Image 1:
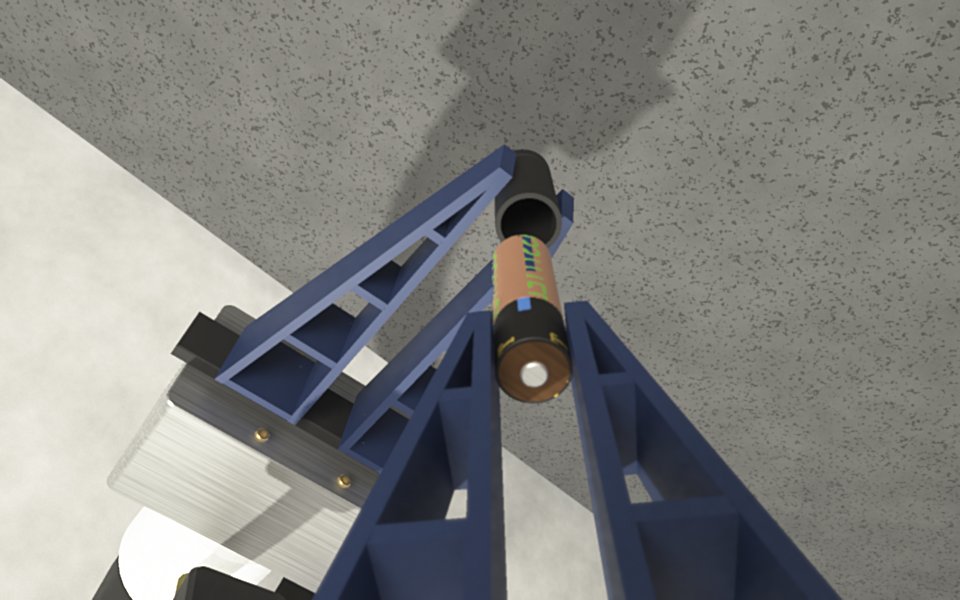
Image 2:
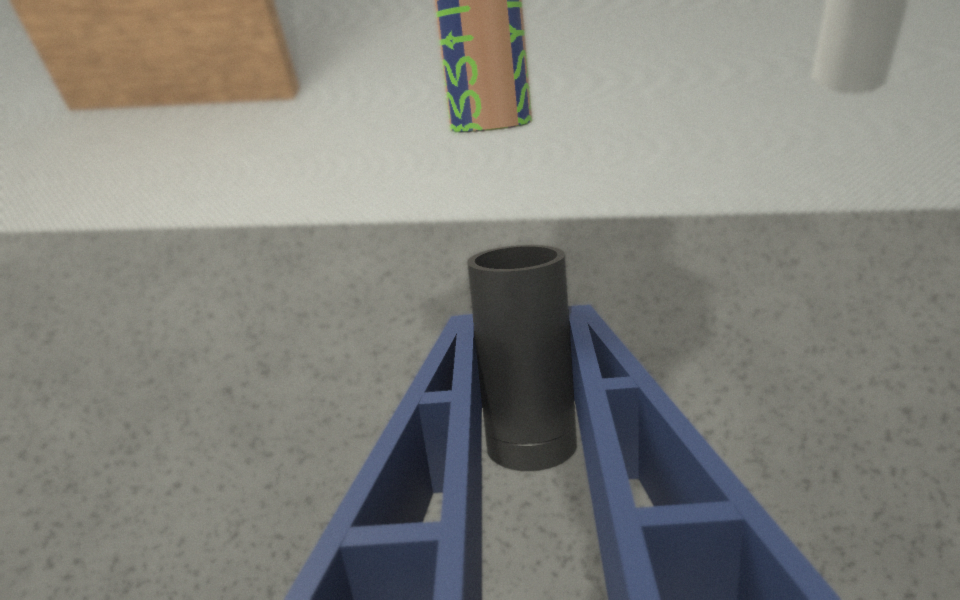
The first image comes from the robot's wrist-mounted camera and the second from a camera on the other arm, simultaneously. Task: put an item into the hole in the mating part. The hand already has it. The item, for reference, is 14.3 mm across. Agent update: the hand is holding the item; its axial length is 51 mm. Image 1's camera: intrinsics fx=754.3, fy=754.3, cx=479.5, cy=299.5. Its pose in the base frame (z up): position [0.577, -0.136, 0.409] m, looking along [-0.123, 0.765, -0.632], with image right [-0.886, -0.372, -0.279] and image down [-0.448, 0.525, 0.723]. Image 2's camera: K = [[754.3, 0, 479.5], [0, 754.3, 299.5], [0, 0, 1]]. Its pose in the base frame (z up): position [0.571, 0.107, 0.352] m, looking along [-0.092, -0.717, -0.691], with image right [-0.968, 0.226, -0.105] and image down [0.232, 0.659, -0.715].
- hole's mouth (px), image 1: (528, 224)
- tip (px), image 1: (521, 261)
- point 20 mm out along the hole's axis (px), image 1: (532, 255)
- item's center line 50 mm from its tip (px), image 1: (534, 372)
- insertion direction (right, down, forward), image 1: [0.01, -0.47, 0.88]
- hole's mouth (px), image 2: (515, 257)
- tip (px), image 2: (491, 128)
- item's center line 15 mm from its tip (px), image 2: (482, 35)
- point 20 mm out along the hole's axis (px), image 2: (506, 146)
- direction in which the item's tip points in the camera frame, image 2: [0.11, 0.95, 0.29]
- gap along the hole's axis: 0.024 m
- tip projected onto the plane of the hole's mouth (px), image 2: (503, 260)
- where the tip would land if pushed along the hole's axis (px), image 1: (517, 224)
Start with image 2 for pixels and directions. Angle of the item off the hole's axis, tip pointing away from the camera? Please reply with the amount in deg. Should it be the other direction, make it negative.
-1.2
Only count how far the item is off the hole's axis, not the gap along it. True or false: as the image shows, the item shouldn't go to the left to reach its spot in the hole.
True
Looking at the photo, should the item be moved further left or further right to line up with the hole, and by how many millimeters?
Further right, 2 mm
